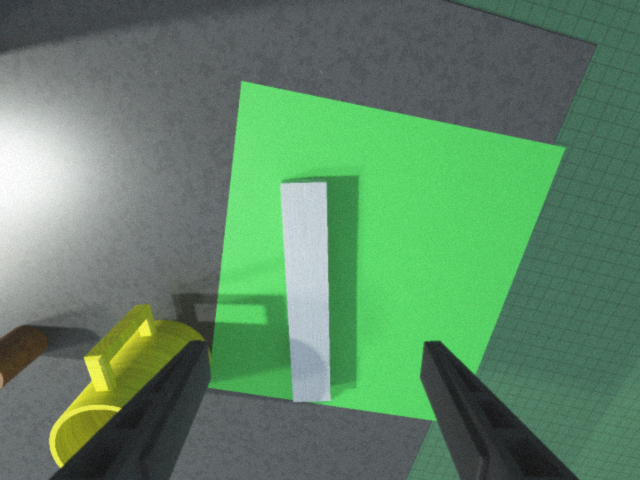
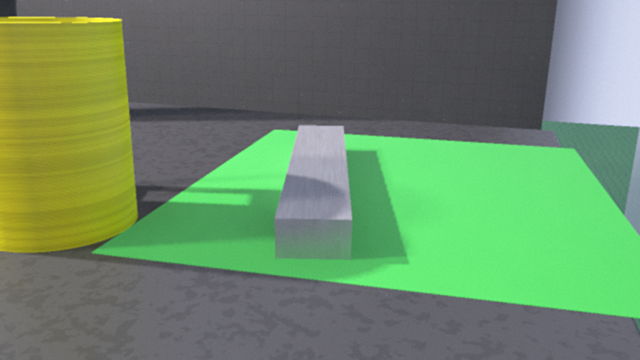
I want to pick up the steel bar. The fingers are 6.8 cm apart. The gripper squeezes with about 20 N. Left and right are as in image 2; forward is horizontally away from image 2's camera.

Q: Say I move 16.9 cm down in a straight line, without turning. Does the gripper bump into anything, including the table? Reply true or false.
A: false
